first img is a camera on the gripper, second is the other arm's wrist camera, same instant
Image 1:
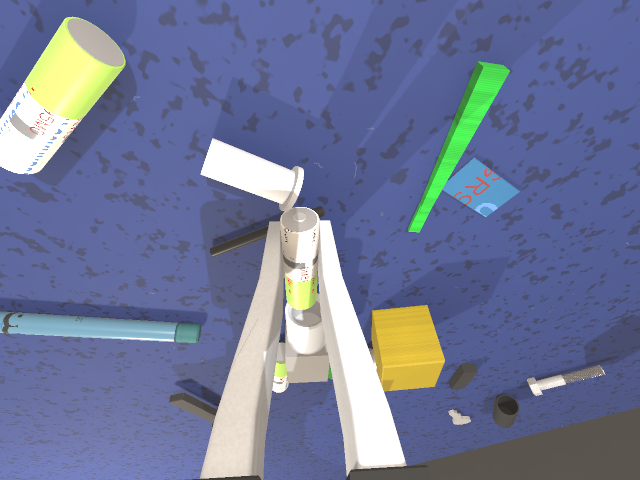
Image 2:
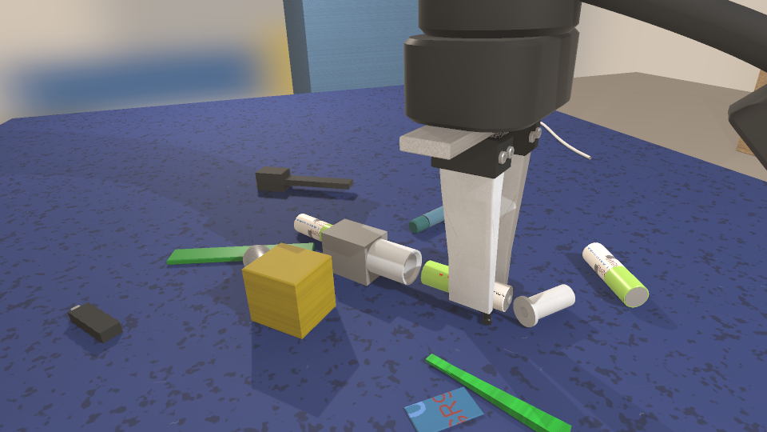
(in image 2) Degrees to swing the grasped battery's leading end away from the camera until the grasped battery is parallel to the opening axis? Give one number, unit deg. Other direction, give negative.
0
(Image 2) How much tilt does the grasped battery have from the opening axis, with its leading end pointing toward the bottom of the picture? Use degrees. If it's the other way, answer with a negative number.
0
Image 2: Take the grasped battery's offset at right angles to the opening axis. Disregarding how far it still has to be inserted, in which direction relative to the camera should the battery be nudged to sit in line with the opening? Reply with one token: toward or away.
toward
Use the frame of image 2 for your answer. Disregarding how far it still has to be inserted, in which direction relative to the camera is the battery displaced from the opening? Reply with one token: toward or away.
away
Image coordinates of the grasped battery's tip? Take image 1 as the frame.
(301, 297)
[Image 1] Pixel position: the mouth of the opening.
(307, 309)
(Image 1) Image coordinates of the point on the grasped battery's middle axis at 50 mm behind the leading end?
(299, 218)
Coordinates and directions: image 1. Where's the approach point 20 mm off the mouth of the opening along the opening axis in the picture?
(307, 285)
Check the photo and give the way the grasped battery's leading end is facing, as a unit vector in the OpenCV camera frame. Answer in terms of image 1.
[-0.03, 0.69, 0.73]
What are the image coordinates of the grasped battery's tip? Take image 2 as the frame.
(426, 272)
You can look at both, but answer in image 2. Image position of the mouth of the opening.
(412, 267)
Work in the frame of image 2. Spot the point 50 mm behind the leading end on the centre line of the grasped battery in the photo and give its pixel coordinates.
(508, 299)
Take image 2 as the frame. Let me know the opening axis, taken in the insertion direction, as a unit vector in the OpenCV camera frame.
[-0.81, -0.23, 0.54]
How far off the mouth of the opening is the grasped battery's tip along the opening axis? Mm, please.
8.3 mm
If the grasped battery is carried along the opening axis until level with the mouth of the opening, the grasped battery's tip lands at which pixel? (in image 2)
(414, 267)
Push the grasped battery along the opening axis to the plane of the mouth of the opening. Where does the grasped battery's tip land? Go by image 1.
(301, 306)
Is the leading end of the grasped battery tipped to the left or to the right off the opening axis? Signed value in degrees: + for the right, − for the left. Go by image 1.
0
